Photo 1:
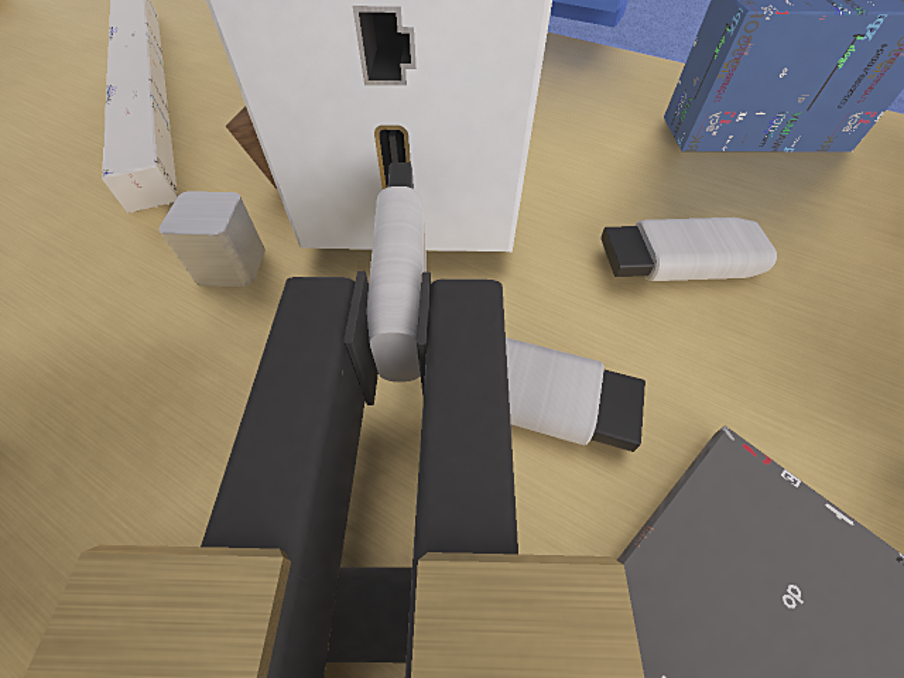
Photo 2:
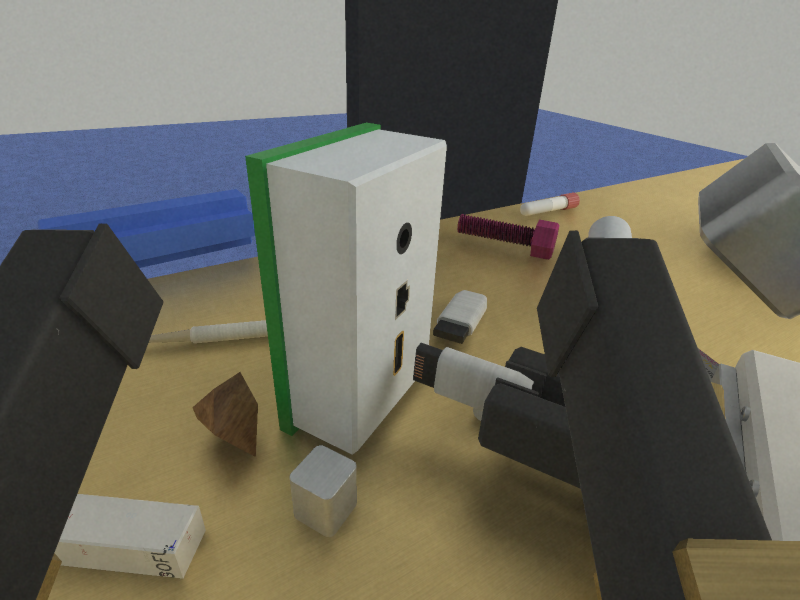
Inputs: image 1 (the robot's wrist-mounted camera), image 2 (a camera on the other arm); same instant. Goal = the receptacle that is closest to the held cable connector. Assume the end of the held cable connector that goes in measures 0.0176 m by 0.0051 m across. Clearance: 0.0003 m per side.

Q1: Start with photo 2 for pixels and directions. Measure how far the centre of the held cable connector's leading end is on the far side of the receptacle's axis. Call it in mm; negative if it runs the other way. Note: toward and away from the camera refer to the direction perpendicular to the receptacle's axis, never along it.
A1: 3.8
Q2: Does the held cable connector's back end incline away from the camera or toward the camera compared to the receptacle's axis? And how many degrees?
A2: Away, 4 degrees
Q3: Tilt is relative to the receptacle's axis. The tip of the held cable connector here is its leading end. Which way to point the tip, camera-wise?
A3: Away from the camera.
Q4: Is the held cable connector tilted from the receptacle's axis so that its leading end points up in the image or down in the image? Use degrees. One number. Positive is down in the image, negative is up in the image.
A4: 1
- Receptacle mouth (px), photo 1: (394, 165)
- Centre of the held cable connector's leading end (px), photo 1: (403, 193)
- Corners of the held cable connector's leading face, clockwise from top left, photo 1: (388, 161), (411, 161), (416, 221), (397, 221)
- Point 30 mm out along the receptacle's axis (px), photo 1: (380, 250)
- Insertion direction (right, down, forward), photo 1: [0.02, -0.82, 0.57]
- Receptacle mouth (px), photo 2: (398, 353)
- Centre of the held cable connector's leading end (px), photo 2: (416, 361)
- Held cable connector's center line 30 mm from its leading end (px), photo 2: (485, 386)
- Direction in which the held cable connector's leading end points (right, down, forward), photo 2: [-0.90, -0.29, 0.34]
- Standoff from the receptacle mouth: 7.3 mm
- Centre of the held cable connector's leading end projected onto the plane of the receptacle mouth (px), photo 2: (401, 355)
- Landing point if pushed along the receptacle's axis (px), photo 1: (406, 175)
